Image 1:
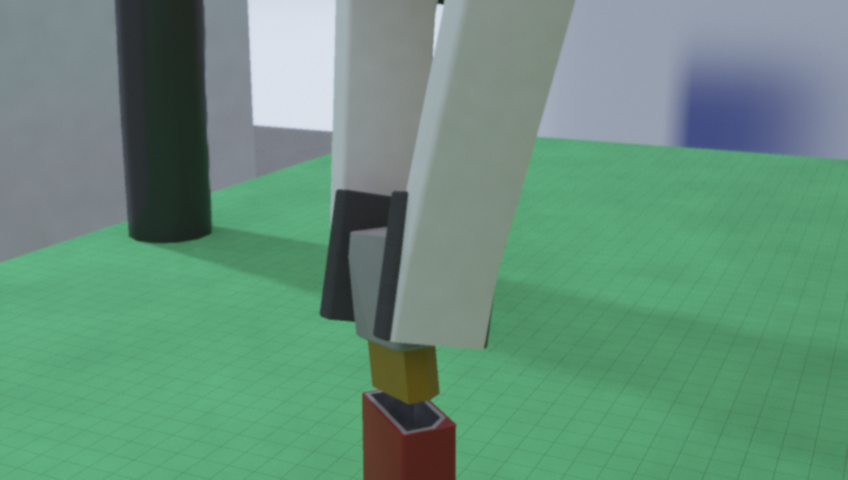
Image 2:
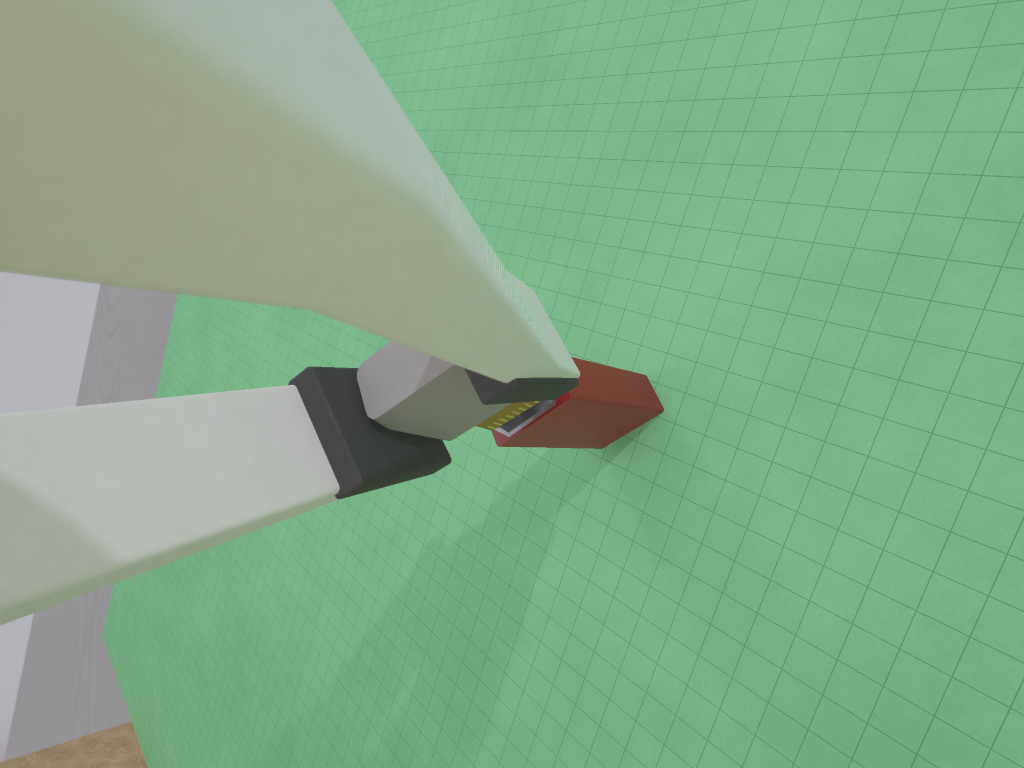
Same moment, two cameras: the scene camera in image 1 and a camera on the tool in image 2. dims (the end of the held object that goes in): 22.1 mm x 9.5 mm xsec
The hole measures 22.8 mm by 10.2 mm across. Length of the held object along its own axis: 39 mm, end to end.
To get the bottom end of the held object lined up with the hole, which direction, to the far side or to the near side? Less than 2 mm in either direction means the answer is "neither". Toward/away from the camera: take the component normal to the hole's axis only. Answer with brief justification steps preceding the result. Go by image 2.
Image 2: tip at (511, 399), hole at (523, 400)
Image 1: tip at (408, 392), hole at (407, 408)
Let g be the gap along the axis, d the offset away from image 2's camera, and s the offset downward in image 2
s ≈ 0.2 mm
In image 2 it looks 3.0 mm out along the axis: 0.64 g + 0.77 d = 3.0
In image 1 it looks 3.9 mm out along the axis: 0.91 g - 0.41 d - 0.09 s = 3.9
Solving: g = 4.4 mm, d = 0.2 mm
Answer: neither
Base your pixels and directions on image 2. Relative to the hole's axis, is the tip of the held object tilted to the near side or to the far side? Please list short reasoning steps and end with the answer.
Tip at (511, 399)
30 mm back along its center line: (435, 372)
If it were straight, that would be at (417, 388)
The difference has a component of 13.4 px to the near side
At about 3.13 px/mm, that's 13.4 / 3.13 = 4.3 mm
Its back end leans asin(4.3 / 30) = 8° that way, so its tip points to the far side
Answer: far side
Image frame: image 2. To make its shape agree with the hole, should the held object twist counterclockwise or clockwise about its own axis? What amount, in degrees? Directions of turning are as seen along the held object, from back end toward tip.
1° clockwise
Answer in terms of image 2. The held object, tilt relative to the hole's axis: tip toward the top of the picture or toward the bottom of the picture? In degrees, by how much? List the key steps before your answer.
Tip at (511, 399)
30 mm back along its center line: (435, 372)
If it were straight, that would be at (417, 388)
The difference has a component of 17.7 px toward the top of the picture
At about 4.82 px/mm, that's 17.7 / 4.82 = 3.7 mm
Its back end leans asin(3.7 / 30) = 7° that way, so its tip points toward the bottom of the picture
Answer: 7° down
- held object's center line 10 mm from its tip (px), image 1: (404, 350)
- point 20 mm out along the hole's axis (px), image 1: (407, 329)
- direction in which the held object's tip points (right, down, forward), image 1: [0.09, 0.99, 0.10]
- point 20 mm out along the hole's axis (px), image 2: (467, 393)
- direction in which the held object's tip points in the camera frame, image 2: [0.52, 0.21, 0.83]
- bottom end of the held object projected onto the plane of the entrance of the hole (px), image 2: (522, 401)
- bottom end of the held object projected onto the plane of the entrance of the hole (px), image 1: (408, 409)
